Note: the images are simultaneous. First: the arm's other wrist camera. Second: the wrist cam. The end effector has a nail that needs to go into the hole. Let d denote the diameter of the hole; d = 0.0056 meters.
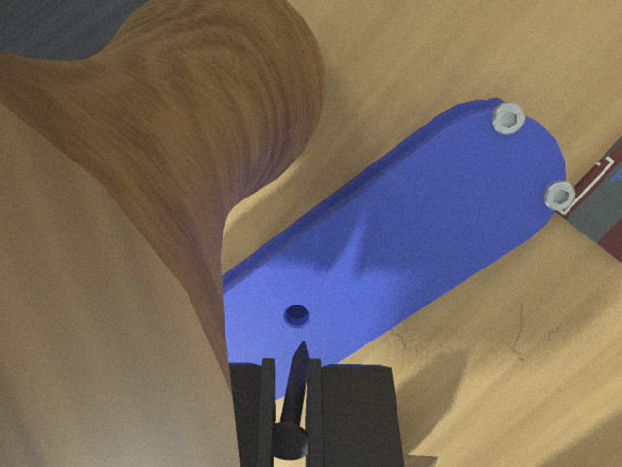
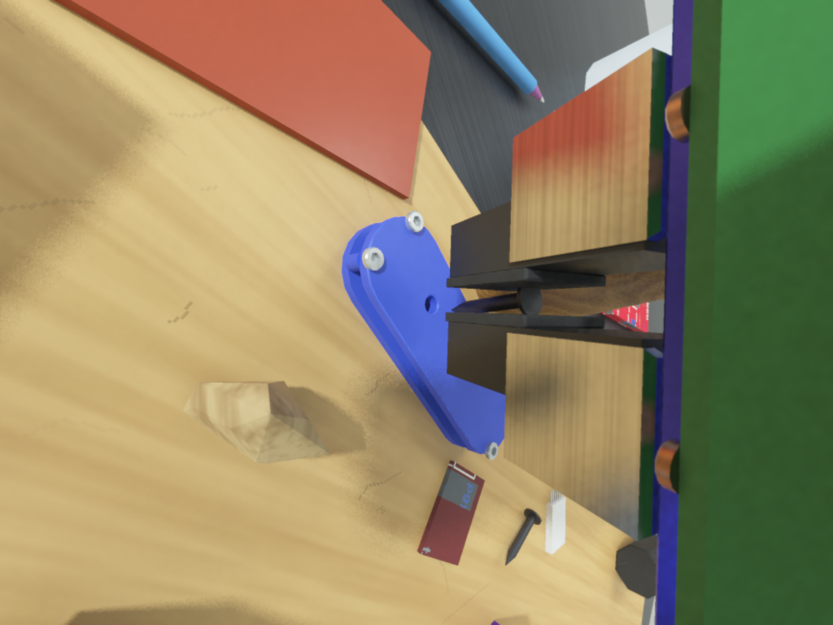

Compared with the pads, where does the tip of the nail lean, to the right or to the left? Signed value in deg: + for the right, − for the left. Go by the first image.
+6.8
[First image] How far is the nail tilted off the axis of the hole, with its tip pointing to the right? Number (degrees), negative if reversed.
+4.2
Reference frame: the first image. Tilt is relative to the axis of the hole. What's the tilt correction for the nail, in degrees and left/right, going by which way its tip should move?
4.2° left
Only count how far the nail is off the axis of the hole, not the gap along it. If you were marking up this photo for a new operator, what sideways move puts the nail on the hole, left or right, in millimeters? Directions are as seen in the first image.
Left, 2.0 mm
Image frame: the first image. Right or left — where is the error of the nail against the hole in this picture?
Right
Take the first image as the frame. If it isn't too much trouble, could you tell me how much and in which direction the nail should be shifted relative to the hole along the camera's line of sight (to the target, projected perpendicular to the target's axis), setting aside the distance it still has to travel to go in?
0.8 mm toward the camera
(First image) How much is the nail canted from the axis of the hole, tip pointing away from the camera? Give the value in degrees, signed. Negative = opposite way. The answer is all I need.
-7.1
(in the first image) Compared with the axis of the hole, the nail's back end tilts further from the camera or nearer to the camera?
Further
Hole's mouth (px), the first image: (296, 316)
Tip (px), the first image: (304, 341)
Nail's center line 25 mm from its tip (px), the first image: (288, 433)
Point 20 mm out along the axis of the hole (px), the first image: (292, 368)
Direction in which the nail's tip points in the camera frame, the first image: [0.10, -0.49, 0.87]
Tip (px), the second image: (451, 310)
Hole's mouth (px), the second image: (432, 304)
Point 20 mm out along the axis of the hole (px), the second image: (484, 302)
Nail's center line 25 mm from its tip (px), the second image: (523, 299)
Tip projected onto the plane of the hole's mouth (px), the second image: (430, 310)
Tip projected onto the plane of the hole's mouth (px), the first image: (305, 319)
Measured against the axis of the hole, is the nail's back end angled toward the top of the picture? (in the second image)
Yes
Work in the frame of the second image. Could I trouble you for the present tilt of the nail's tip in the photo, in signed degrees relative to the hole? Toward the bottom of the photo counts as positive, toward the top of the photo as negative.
+4.8°
